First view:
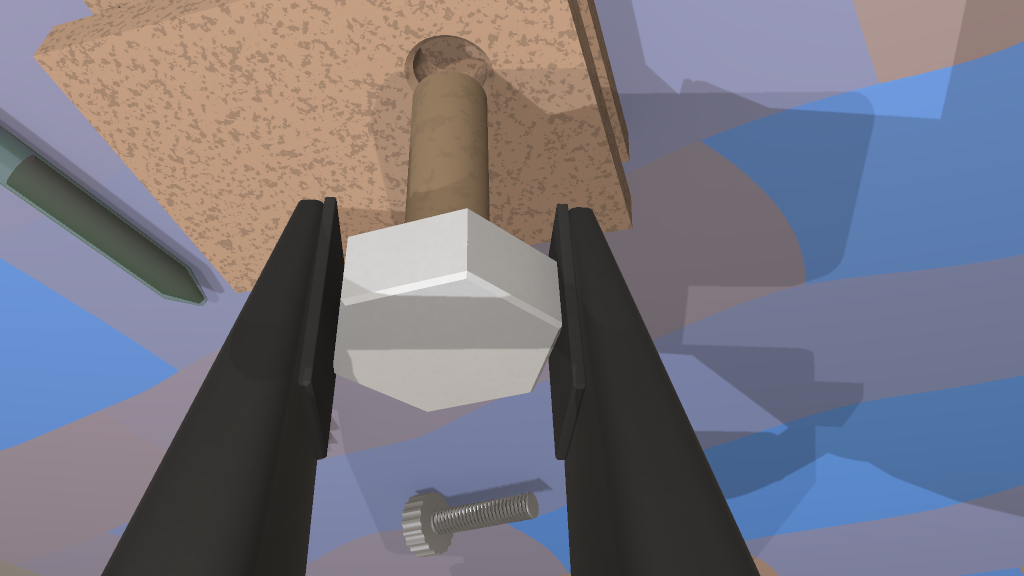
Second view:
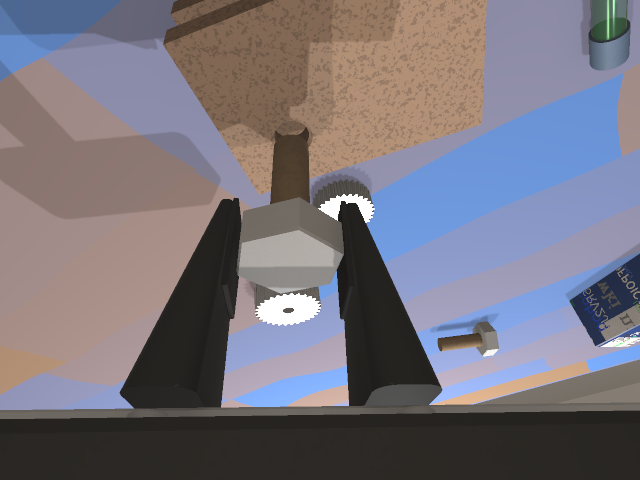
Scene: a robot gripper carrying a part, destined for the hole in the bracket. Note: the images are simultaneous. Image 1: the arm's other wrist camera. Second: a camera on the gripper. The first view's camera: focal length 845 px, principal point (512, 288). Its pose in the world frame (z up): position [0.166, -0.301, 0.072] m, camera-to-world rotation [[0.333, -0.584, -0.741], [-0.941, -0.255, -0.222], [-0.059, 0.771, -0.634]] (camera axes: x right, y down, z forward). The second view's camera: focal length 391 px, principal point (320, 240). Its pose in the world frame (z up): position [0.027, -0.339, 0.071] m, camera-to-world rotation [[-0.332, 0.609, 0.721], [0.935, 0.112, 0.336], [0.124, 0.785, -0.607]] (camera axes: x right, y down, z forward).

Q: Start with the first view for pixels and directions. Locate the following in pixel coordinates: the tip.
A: (449, 101)
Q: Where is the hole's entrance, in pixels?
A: (449, 74)
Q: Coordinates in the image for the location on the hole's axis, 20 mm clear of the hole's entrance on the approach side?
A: (432, 174)
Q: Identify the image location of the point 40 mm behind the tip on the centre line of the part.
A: (444, 349)
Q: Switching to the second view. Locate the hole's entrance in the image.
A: (292, 137)
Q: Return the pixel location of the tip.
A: (291, 148)
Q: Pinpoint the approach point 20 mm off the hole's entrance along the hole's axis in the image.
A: (298, 185)
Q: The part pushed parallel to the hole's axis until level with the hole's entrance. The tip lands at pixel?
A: (289, 136)
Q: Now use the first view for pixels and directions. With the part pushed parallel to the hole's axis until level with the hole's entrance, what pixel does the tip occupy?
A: (454, 76)
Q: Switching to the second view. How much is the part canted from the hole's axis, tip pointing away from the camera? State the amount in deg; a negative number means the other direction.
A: 1.1
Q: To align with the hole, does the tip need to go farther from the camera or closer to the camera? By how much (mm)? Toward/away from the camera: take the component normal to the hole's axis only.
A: farther, 0.4 mm
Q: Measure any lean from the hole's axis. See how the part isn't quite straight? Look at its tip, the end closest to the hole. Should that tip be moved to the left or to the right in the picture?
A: Left
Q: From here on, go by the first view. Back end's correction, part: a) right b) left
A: b
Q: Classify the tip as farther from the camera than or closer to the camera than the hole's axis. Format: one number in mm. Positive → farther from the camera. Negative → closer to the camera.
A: 0.3
